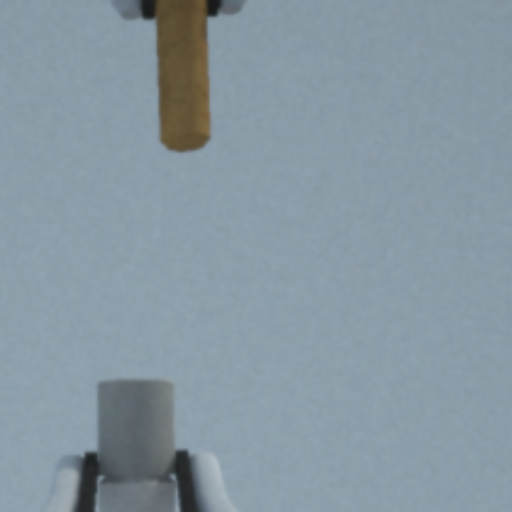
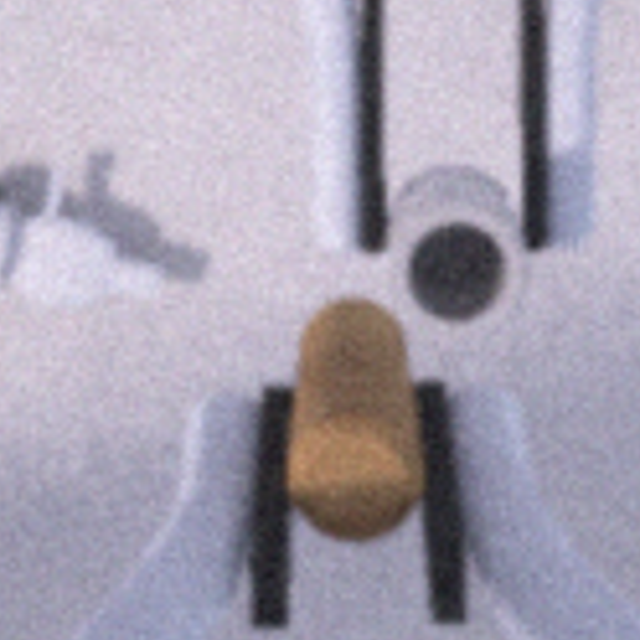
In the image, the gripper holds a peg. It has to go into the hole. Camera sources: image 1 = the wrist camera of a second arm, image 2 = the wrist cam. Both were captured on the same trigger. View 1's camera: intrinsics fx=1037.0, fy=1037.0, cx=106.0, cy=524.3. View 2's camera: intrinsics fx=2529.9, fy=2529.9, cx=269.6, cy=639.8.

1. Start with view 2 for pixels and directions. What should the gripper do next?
Shift the peg 8.5 mm right and 1.0 mm toward the bottom of the picture. Then slide it straight in.
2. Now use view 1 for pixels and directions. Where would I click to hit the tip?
(185, 147)
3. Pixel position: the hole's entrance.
(135, 381)
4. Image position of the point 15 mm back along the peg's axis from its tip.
(182, 48)
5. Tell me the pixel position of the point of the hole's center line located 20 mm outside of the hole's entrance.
(133, 255)
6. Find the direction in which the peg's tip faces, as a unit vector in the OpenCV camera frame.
[0.04, 1.00, 0.09]
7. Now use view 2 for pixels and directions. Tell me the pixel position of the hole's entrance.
(457, 272)
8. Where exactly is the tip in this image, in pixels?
(353, 347)
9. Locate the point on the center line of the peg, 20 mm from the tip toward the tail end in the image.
(354, 402)
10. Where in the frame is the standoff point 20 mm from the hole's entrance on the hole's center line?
(462, 318)
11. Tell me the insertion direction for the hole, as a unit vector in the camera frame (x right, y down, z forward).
[0.05, -0.32, 0.95]
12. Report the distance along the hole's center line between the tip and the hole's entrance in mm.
36.5 mm
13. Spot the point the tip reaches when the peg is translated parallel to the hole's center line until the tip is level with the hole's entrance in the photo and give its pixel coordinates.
(360, 260)
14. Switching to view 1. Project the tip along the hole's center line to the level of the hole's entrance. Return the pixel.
(188, 379)
